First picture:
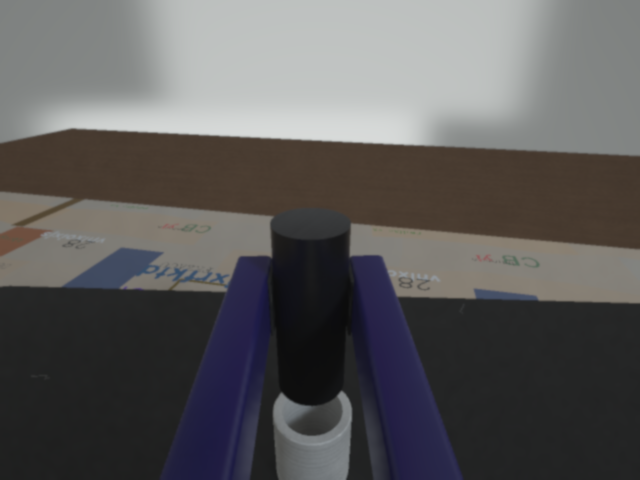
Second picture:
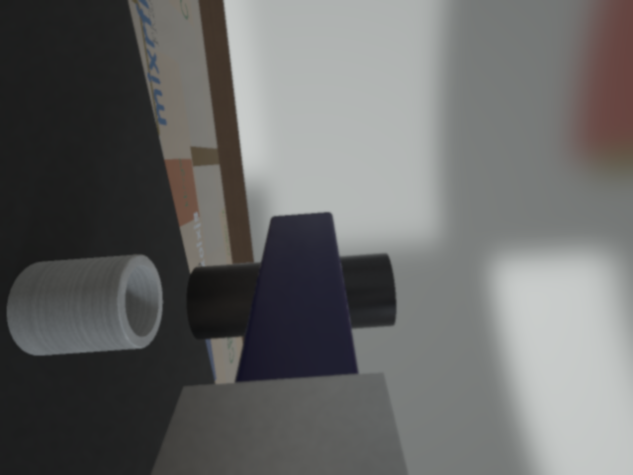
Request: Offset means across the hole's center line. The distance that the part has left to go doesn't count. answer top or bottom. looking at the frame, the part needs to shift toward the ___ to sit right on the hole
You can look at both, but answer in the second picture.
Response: top

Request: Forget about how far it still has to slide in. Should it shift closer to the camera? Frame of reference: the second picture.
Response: No

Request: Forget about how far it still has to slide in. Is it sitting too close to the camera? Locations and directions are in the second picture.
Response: Yes
